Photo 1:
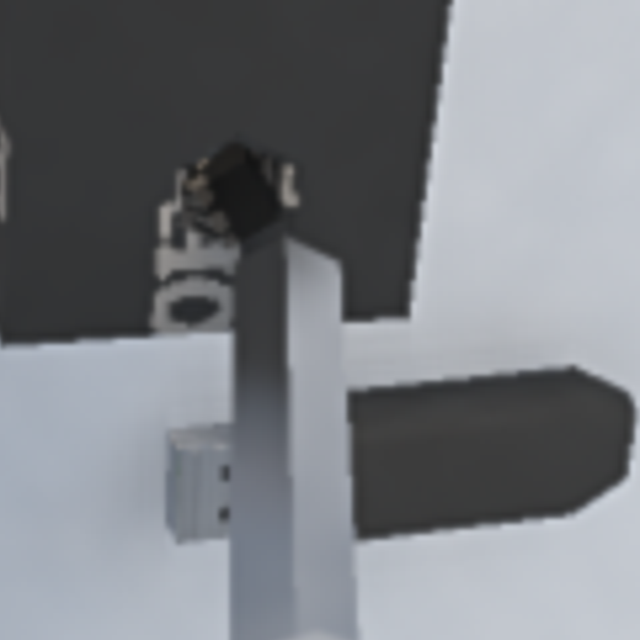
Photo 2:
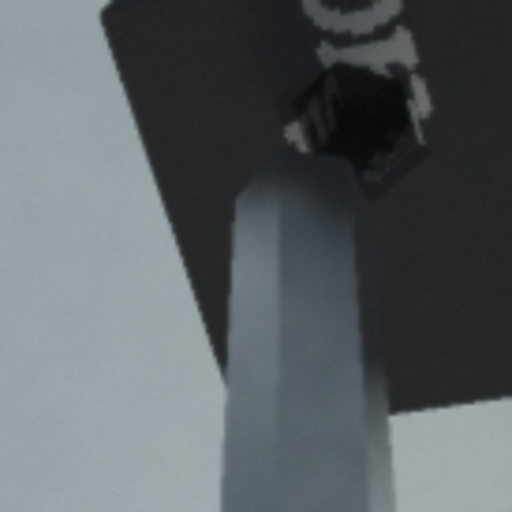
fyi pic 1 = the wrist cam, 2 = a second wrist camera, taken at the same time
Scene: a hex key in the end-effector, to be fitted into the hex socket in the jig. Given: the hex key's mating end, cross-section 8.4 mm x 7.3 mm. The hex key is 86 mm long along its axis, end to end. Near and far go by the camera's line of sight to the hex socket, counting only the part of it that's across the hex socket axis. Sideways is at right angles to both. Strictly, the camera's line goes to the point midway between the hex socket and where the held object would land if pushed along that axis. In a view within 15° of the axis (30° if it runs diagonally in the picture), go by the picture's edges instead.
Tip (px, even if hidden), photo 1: (285, 287)
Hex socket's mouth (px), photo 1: (235, 201)
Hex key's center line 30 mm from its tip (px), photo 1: (290, 538)
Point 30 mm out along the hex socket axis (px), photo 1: (362, 425)
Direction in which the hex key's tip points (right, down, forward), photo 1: [-0.02, -0.64, 0.77]
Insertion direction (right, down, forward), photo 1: [-0.29, -0.62, 0.73]
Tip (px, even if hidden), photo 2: (304, 206)
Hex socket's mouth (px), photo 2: (352, 127)
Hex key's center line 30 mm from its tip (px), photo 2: (307, 404)
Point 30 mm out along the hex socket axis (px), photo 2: (223, 332)
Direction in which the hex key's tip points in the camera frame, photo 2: [-0.01, -0.43, 0.90]
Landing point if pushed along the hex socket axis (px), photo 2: (353, 128)
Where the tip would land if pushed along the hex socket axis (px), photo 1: (235, 200)

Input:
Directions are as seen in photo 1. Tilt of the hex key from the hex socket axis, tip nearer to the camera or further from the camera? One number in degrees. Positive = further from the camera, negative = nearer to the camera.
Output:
7.6

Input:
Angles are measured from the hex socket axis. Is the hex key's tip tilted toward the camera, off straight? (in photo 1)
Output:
No.

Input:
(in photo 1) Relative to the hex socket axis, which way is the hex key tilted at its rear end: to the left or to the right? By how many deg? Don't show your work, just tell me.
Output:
Left, 13.9°

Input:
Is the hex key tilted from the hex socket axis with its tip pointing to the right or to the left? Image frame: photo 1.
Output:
Right
